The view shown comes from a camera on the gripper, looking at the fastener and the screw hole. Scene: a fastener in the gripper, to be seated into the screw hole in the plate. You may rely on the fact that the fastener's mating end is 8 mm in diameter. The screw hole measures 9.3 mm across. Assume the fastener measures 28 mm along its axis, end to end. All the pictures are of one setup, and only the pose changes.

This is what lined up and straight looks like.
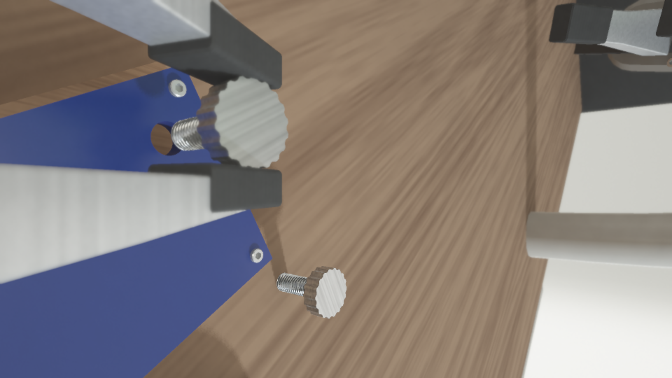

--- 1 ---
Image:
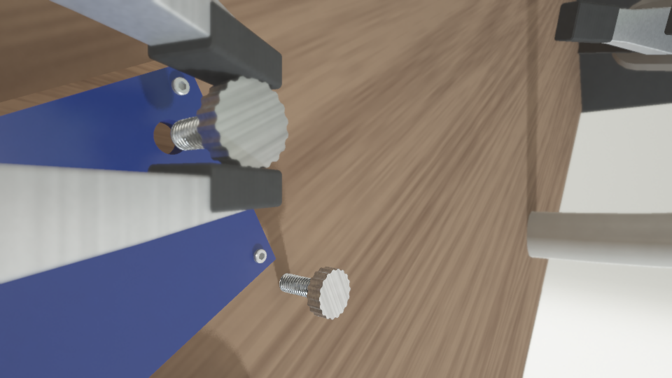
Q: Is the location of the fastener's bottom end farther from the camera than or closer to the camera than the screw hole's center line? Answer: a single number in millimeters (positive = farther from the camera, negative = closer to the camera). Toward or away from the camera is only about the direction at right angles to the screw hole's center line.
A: 0

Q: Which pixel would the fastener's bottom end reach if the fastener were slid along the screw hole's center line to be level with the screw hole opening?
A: (172, 137)

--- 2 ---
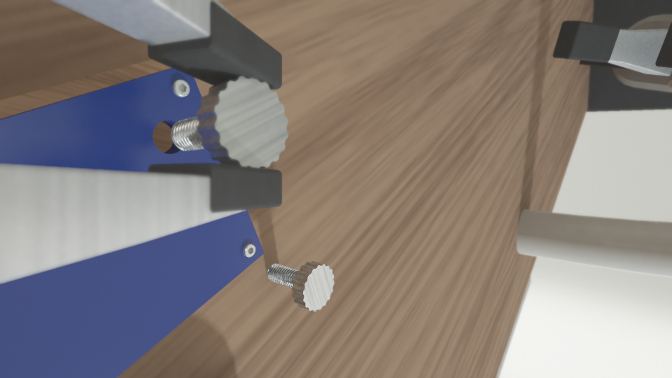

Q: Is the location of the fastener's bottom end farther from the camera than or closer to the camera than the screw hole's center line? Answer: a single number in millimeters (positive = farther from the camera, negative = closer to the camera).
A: -2

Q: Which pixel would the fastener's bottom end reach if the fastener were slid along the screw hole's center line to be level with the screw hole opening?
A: (163, 135)

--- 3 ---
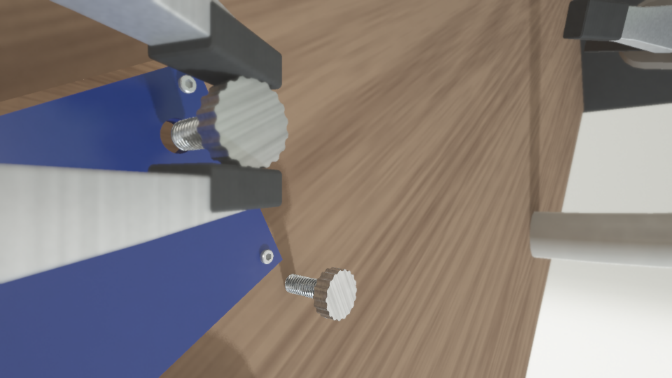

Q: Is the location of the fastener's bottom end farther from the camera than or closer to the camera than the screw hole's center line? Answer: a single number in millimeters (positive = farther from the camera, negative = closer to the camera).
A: 0

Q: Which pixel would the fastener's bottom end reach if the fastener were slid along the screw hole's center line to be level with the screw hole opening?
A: (177, 136)

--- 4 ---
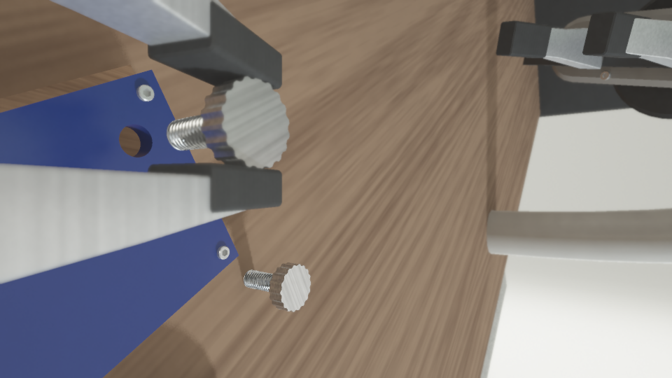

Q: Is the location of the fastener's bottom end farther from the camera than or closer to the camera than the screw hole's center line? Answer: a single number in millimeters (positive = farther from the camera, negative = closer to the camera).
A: 0

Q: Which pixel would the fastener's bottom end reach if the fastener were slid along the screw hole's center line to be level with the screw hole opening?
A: (137, 141)

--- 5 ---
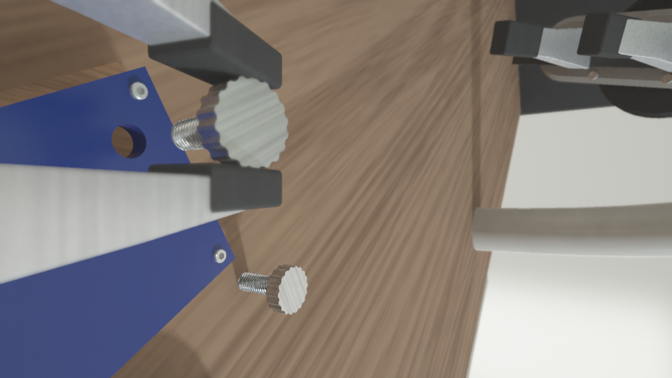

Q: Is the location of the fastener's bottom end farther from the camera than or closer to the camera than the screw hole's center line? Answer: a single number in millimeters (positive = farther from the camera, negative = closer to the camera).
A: +5

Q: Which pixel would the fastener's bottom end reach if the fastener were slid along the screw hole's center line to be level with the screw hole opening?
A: (146, 140)

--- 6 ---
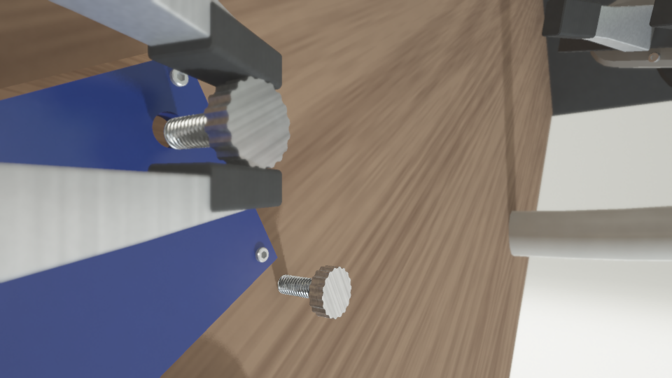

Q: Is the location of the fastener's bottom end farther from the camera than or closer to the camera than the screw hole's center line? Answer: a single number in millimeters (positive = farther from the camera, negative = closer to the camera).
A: -1

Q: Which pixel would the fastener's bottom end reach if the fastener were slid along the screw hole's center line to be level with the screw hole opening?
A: (170, 135)
